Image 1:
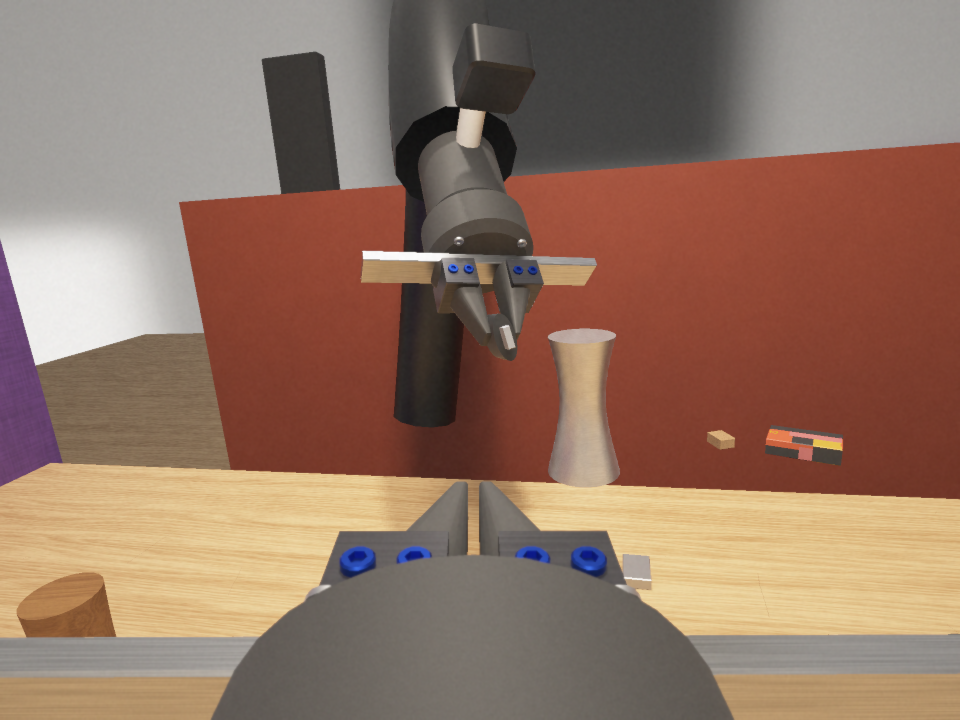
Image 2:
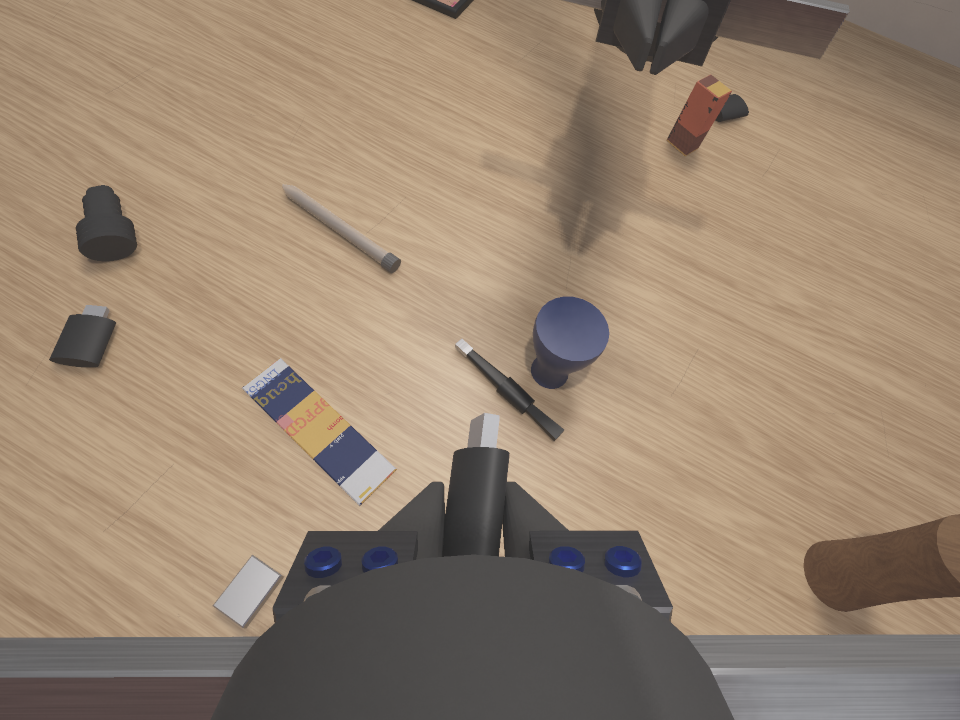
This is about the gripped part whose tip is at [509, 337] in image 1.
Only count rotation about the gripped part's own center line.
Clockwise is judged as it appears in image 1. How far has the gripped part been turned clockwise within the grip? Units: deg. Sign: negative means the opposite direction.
-16
